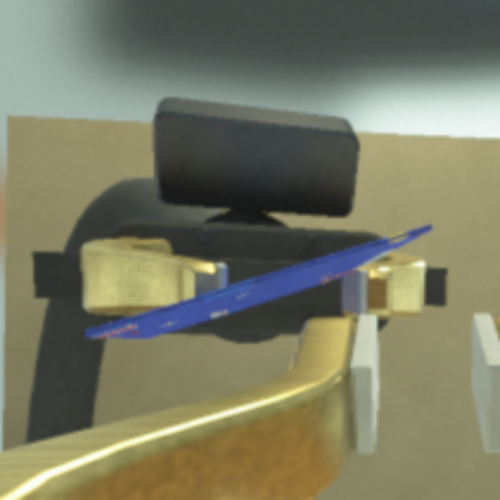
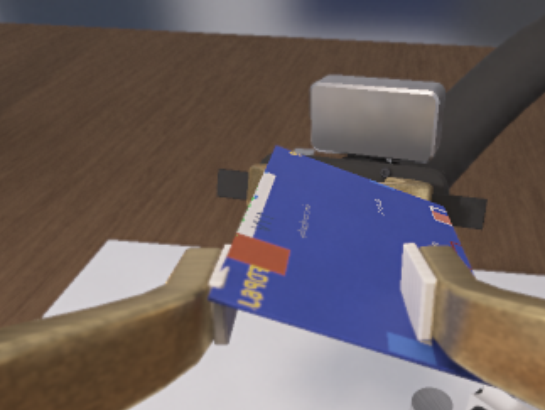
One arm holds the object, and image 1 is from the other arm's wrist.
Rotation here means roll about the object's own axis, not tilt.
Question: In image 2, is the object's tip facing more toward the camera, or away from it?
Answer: away

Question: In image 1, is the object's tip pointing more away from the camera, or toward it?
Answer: toward

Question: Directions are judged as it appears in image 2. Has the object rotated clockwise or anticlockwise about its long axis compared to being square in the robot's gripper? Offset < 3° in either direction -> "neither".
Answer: clockwise

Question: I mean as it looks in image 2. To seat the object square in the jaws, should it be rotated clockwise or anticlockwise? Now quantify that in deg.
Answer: anticlockwise, 19°

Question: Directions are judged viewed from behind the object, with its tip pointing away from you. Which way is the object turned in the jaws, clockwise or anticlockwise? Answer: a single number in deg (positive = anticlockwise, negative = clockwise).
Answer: -19

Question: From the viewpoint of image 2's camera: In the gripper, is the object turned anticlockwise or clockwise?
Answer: clockwise
